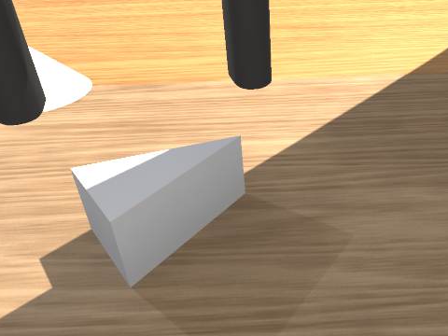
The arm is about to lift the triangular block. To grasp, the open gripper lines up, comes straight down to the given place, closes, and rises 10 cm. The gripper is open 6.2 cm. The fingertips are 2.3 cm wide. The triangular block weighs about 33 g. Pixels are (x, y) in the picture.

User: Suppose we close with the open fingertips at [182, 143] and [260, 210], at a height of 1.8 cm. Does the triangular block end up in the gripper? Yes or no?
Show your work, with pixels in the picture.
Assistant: Way in: clear.
The fingers overlap it by 1.2 cm from their tips.
Width at the pads: 1.2 cm
Once gripped, the pads press on it about 20° from head-on.
Weight: about 33 g
Center of mass: [153, 203], 2.6 cm horizontally from the middle of where it's gripped
The pads can hold that.
Answer: Yes
